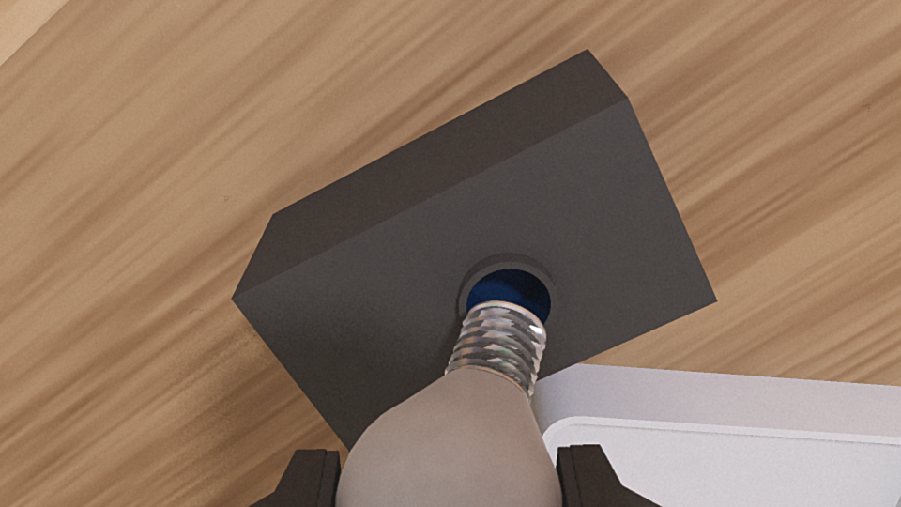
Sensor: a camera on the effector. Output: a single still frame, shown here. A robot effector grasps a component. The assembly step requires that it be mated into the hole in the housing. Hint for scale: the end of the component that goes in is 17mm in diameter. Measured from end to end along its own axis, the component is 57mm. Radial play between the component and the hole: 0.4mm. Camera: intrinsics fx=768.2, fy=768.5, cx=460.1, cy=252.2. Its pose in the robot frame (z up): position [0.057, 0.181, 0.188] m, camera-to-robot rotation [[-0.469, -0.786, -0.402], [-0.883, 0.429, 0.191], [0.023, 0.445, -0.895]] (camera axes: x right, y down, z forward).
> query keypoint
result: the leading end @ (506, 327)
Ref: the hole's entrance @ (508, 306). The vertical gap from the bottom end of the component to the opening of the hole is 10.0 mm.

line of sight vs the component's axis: 53 deg
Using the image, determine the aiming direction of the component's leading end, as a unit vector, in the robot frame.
[0.15, -0.42, -0.89]
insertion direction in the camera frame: [-0.02, -0.44, 0.90]
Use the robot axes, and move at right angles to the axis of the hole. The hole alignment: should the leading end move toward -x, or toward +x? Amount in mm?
-x, 1.6 mm
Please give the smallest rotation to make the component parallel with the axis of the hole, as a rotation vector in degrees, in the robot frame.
[25, 9, 0]
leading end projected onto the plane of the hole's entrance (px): (502, 301)
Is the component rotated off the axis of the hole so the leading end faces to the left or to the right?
right
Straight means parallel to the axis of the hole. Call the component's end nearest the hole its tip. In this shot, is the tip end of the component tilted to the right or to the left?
It's tilted to the right.
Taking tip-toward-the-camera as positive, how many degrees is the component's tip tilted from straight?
17 degrees
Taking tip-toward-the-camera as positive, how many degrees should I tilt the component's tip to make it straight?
-17 degrees
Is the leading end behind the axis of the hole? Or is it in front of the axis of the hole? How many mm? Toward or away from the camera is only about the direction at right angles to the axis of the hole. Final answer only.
in front, 1.3 mm
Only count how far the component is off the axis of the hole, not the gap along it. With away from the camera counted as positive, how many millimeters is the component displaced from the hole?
-1.3 mm
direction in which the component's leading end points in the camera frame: [0.28, -0.70, 0.66]
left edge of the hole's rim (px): (466, 312)
